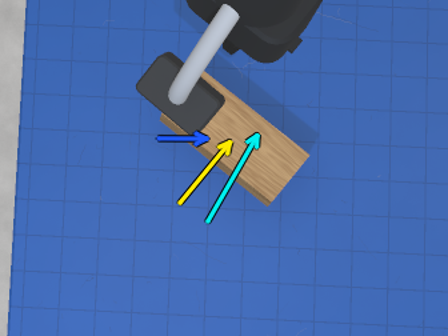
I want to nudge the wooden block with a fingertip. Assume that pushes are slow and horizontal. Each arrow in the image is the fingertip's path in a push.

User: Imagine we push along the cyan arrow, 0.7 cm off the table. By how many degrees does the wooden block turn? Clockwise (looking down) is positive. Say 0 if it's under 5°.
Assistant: -28
